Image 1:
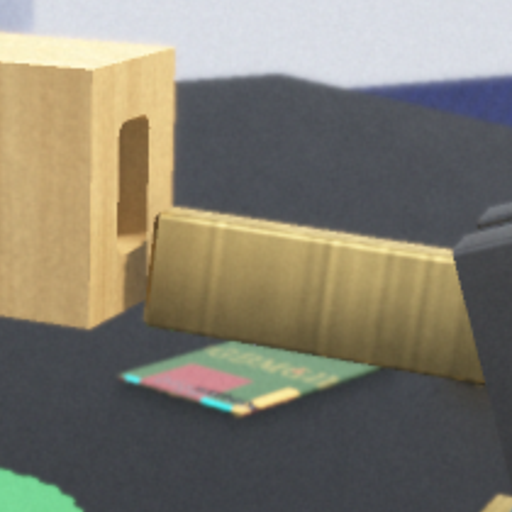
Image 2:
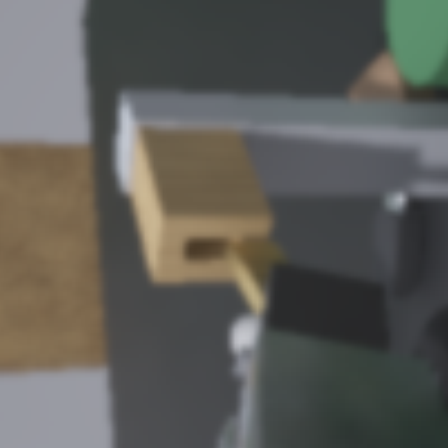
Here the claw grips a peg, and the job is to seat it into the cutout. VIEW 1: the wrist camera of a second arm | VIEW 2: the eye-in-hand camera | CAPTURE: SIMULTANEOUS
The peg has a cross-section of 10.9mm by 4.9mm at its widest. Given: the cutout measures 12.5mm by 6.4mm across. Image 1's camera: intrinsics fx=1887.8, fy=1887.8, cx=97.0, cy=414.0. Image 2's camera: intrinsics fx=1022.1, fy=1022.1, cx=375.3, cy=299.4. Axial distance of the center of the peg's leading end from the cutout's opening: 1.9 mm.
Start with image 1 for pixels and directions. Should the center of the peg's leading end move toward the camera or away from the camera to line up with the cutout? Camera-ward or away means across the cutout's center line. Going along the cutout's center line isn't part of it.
toward
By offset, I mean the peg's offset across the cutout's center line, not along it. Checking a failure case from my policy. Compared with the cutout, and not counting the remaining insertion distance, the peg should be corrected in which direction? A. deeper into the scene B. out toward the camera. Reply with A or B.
B
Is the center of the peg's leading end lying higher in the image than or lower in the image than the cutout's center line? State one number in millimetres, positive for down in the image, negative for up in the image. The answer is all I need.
+7.1
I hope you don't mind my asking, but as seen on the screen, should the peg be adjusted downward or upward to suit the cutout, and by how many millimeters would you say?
Upward, 7.1 mm
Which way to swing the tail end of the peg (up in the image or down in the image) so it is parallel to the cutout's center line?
up
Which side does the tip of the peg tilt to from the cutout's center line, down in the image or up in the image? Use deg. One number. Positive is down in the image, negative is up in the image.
-1.9
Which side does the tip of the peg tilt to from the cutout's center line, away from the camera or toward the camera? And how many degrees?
toward, 9.6 degrees
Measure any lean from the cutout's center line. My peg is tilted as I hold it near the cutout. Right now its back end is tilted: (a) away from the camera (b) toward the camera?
a
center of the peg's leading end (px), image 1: (154, 265)
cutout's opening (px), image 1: (133, 185)
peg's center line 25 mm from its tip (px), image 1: (419, 309)
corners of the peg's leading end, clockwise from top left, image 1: (154, 216), (165, 211), (154, 312), (143, 320)
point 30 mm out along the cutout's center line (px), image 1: (448, 221)
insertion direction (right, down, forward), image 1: [-0.89, -0.15, 0.43]
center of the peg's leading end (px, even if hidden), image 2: (250, 250)
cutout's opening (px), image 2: (213, 249)
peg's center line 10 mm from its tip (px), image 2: (265, 274)
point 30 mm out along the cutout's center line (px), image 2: (243, 346)
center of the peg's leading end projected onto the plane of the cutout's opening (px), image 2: (248, 245)
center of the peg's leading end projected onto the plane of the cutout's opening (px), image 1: (135, 263)
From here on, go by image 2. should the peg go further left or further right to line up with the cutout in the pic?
further left
